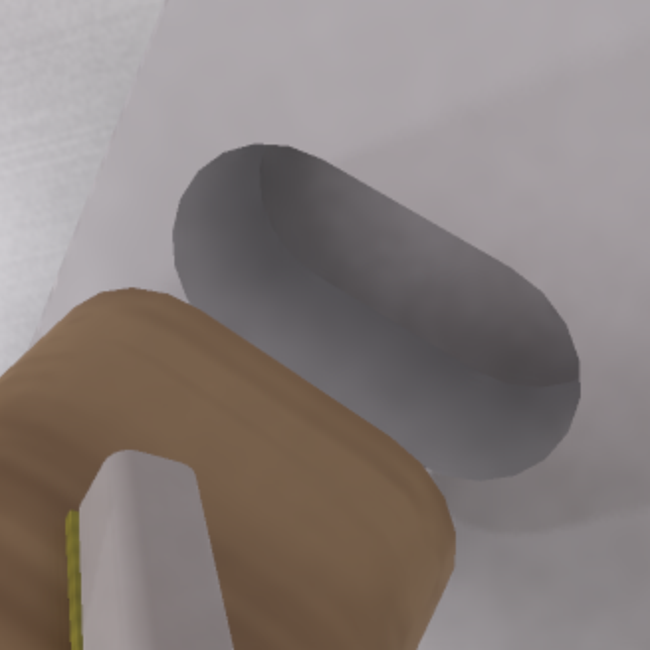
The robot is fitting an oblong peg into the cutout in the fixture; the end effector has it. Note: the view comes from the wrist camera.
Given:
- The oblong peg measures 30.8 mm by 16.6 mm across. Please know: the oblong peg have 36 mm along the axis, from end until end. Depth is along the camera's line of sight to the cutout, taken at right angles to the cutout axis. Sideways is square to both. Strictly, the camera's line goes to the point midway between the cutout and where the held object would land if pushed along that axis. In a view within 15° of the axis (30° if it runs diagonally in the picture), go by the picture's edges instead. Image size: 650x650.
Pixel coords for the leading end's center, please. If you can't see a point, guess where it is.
(249, 451)
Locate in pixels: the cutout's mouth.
(366, 311)
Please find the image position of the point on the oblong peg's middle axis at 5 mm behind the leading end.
(220, 490)
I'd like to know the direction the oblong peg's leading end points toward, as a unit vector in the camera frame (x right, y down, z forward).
[0.42, -0.31, 0.86]
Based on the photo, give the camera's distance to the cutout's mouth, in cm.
11.8 cm
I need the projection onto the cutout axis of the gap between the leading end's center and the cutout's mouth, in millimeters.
8 mm
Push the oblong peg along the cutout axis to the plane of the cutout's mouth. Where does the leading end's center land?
(296, 400)
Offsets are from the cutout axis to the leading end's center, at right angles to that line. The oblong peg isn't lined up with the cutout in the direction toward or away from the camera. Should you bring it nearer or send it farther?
Nearer
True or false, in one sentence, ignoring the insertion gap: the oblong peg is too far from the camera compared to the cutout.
True, it is too far from the camera.
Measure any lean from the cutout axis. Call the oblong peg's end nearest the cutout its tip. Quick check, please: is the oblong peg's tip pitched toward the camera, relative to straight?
Yes
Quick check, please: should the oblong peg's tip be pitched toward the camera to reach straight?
No
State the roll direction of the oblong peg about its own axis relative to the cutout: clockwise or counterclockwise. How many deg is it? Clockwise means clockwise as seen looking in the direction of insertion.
clockwise, 5°
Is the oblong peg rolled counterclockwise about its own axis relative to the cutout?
no
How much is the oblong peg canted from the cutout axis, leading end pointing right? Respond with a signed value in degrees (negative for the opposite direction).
-4
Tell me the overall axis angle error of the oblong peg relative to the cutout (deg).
5°
